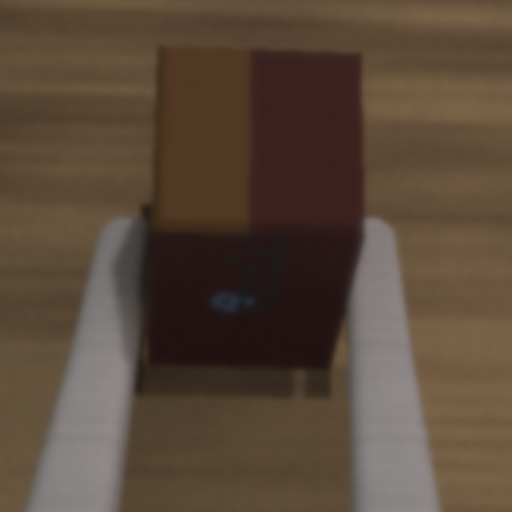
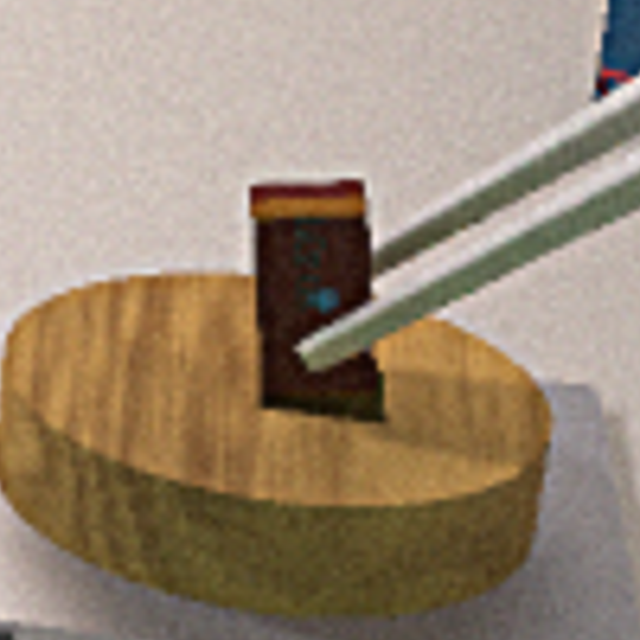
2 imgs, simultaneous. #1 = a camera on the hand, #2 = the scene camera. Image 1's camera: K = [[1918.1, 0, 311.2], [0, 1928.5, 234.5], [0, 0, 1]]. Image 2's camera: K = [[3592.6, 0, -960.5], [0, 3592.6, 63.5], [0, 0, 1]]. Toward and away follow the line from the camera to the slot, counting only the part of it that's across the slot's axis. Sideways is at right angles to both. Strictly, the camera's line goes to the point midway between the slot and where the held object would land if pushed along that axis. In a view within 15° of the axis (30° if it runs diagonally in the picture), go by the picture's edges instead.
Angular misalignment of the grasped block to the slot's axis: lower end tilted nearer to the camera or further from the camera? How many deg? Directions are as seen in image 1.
8 deg nearer
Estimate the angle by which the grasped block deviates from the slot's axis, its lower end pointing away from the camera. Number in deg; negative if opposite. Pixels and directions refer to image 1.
-8
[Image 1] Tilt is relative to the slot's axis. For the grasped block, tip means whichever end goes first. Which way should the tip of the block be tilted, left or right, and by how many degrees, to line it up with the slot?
Right, 6 degrees
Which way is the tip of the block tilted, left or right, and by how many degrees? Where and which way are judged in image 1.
Left, 6 degrees
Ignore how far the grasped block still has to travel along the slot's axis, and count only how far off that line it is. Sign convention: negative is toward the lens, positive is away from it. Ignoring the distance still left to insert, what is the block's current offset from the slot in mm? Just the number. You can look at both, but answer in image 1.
1
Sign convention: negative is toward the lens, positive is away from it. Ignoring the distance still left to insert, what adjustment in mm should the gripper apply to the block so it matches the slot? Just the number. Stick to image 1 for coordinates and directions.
-1
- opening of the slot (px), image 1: x=234, y=300
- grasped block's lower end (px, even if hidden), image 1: x=239, y=286
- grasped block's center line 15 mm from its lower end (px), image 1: x=250, y=208
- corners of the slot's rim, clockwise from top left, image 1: x=141, y=204, x=334, y=208, x=330, y=399, x=131, y=395
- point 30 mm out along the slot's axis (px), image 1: x=218, y=194
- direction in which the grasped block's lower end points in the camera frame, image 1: [-0.09, 0.43, 0.90]
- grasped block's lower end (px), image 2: x=317, y=376
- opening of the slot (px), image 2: x=321, y=390
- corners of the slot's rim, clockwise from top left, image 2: x=259, y=357, x=383, y=372, x=386, y=424, x=258, y=408
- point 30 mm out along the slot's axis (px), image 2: x=347, y=198
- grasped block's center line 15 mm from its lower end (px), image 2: x=312, y=277
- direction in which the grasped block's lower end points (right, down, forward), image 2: [0.13, 0.96, 0.24]
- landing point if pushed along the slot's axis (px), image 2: x=315, y=388
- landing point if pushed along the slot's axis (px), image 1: x=240, y=291
